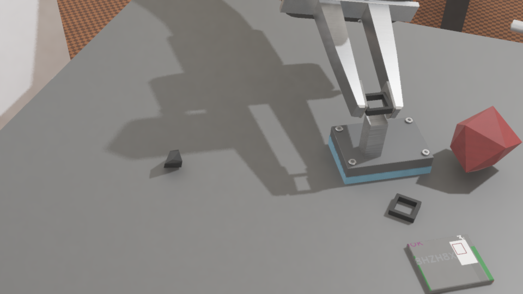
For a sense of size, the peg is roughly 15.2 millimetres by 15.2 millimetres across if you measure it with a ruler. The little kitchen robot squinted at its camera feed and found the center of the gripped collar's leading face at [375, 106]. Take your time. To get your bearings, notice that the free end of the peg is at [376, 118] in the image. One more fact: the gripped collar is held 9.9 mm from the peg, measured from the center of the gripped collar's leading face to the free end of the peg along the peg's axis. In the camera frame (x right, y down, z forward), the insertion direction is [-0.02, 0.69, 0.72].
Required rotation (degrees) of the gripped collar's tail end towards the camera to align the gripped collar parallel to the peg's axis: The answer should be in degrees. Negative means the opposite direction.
2
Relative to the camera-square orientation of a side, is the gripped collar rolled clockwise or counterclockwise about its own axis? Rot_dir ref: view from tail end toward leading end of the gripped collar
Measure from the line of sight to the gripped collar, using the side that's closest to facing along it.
counterclockwise
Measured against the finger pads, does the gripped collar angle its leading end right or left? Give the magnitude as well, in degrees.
Hard to tell from this view: somewhere between 15 deg left and 22 deg right. I'd look again from closer, or from another side.
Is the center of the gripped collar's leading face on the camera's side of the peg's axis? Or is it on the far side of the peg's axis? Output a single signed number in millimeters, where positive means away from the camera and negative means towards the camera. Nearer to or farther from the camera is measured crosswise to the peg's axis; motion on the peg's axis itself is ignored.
3.3
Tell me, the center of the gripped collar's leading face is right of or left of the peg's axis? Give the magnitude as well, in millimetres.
left, 3.0 mm
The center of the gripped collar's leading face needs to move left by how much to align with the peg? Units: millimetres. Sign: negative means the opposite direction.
-3.0
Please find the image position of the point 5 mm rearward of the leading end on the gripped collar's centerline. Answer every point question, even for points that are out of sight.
[376, 101]
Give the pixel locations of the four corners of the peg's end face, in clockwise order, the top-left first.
[365, 113], [382, 111], [388, 123], [370, 126]
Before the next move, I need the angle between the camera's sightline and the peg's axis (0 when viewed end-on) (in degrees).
48 deg
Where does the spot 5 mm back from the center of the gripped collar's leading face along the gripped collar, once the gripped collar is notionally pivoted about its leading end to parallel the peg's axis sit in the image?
[376, 101]
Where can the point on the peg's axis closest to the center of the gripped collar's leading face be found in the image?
[378, 109]
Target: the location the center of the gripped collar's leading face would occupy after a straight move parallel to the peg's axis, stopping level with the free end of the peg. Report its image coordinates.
[373, 115]
